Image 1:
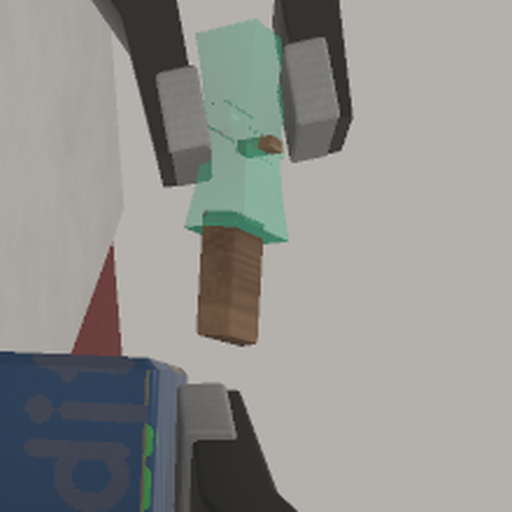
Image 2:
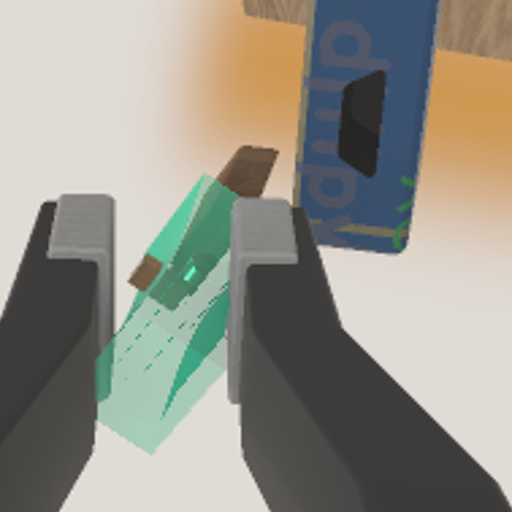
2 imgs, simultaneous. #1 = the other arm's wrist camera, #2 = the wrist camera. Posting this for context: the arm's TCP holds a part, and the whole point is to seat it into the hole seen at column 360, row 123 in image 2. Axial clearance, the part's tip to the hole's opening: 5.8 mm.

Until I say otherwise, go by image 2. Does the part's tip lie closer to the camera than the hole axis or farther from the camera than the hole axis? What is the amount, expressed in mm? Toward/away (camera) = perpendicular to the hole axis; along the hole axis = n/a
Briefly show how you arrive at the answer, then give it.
Image 2: tip at (237, 178), hole at (360, 123)
Image 1: tip at (231, 340), hole at (130, 365)
Let g be the gap along the axis, d the offset away from image 2's camera, and s the offset to the right in image 2
s ≈ -15.2 mm
In image 2 it looks 14.6 mm out along the axis: 0.33 g + 0.94 d + 0.11 s = 14.6
In image 1 it looks 5.7 mm out along the axis: 1.0 g - 0.01 d = 5.7
Solving: g = 5.9 mm, d = 15.3 mm
Final answer: farther, 15.3 mm

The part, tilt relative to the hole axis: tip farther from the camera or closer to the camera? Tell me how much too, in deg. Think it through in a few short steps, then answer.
Tip at (237, 178)
50 mm back along its center line: (162, 342)
If it were straight, that would be at (165, 311)
The difference has a component of 30.3 px farther from the camera
At about 6.36 px/mm, that's 30.3 / 6.36 = 4.8 mm
Its rear end leans asin(4.8 / 50) = 6° that way, so its tip points closer to the camera
Final answer: closer, 6°

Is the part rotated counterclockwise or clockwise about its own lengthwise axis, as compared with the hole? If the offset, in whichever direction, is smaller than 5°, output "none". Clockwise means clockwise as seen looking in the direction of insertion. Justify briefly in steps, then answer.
Across its tip, its midline runs from (223, 168) to (250, 187)
Matched to the hole, that would run from (221, 176) to (253, 179)
So it's rolled about 31° clockwise
Final answer: clockwise
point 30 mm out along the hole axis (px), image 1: (137, 207)
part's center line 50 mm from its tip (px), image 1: (245, 92)
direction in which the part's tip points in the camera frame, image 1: [-0.06, 1.00, -0.03]
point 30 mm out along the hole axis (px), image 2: (339, 189)
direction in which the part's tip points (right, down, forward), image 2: [0.27, -0.50, 0.82]
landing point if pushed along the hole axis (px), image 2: (243, 166)
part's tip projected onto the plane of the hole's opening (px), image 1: (229, 369)

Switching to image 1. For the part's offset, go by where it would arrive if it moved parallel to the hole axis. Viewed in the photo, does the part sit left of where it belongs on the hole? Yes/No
No

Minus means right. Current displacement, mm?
-19.4 mm
